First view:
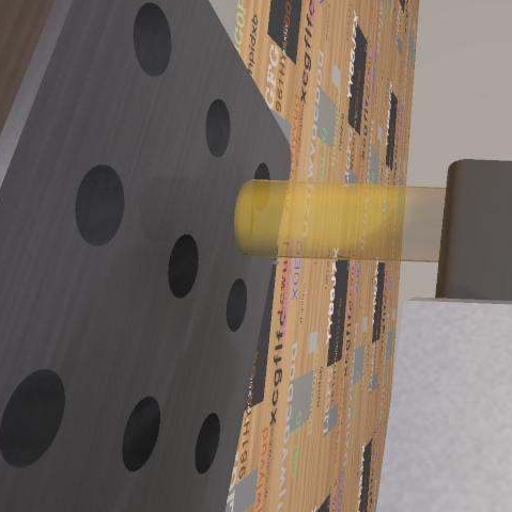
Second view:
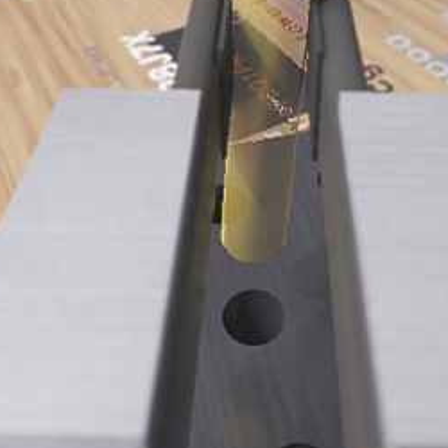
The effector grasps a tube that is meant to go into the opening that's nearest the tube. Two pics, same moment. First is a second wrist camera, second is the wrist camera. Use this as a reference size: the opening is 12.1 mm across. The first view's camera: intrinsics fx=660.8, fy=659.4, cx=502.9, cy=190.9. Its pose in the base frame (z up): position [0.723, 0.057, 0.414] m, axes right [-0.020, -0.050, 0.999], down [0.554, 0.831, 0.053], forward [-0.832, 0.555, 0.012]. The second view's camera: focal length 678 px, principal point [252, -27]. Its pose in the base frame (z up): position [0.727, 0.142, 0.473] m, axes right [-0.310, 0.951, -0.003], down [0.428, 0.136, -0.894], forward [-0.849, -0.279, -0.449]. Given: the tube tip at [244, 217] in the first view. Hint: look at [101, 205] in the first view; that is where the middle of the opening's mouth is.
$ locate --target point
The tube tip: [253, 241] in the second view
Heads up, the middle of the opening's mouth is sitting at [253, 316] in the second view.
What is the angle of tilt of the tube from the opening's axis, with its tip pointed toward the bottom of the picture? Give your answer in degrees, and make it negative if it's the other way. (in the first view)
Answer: +1
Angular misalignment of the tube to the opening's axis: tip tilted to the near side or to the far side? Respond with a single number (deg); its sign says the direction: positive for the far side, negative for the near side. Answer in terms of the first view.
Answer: -6
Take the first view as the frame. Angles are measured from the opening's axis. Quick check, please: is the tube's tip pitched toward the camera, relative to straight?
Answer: Yes
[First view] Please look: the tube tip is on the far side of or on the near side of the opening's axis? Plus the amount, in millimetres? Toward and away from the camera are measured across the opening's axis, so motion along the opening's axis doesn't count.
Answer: 0.5 mm to the near side
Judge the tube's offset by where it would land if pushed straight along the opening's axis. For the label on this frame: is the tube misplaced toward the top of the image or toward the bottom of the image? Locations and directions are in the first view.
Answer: Bottom
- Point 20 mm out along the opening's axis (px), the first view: [238, 212]
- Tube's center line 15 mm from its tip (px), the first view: [349, 221]
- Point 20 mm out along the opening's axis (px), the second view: [253, 241]
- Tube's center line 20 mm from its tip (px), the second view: [261, 147]
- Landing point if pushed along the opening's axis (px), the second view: [253, 320]
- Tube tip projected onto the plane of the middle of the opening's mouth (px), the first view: [98, 210]
